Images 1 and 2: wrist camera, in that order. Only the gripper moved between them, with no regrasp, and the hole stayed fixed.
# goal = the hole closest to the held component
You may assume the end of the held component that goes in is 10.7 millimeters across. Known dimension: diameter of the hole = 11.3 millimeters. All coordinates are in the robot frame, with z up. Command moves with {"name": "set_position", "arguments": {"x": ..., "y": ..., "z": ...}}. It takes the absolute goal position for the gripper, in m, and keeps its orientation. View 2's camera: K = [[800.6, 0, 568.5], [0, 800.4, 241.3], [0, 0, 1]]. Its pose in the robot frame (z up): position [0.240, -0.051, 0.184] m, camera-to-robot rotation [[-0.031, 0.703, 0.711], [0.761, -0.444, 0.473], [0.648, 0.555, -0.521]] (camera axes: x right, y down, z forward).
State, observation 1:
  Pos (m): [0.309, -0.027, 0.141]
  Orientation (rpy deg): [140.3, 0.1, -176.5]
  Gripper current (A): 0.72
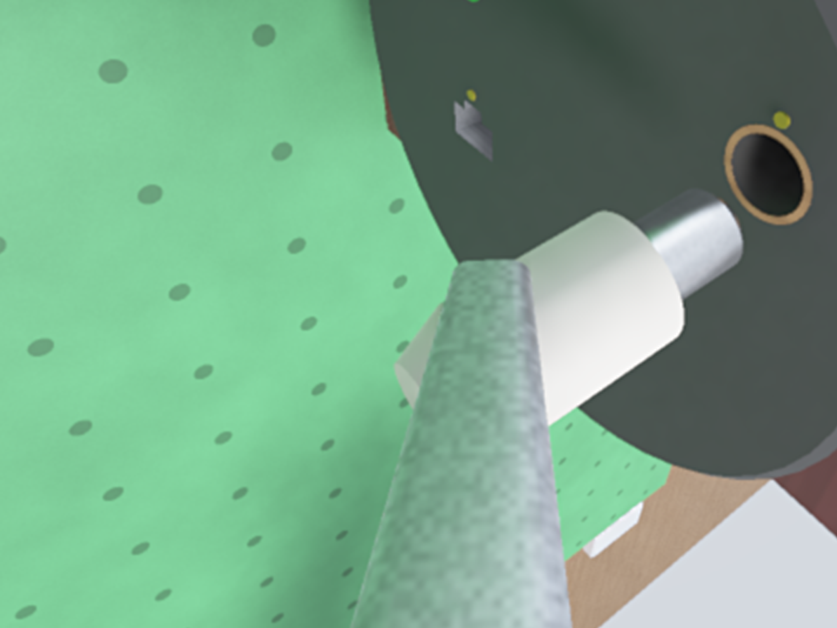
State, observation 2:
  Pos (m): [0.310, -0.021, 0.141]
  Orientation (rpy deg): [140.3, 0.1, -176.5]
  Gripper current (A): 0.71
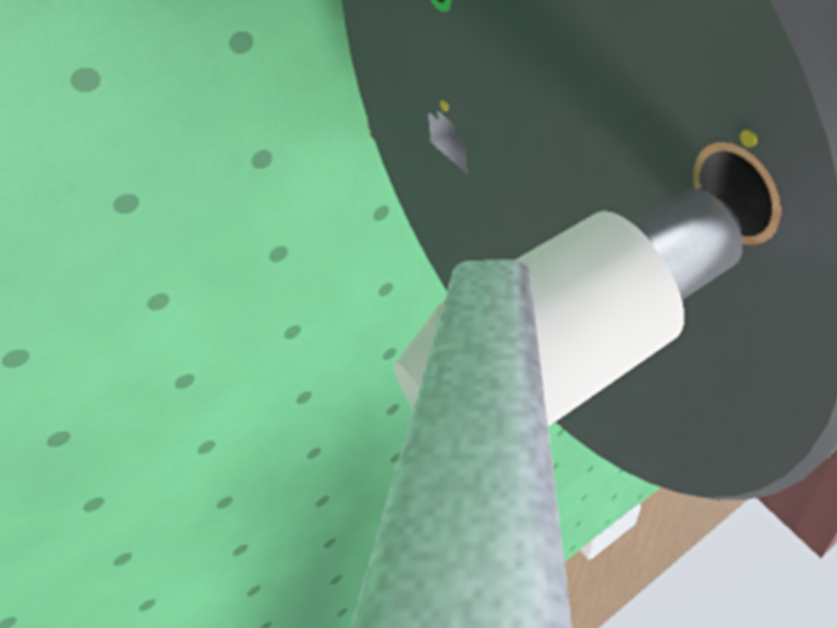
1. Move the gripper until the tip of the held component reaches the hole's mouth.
{"name": "set_position", "arguments": {"x": 0.307, "y": -0.019, "z": 0.141}}
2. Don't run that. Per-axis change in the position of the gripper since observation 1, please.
[0.001, 0.006, 0.000]
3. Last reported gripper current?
0.71 A
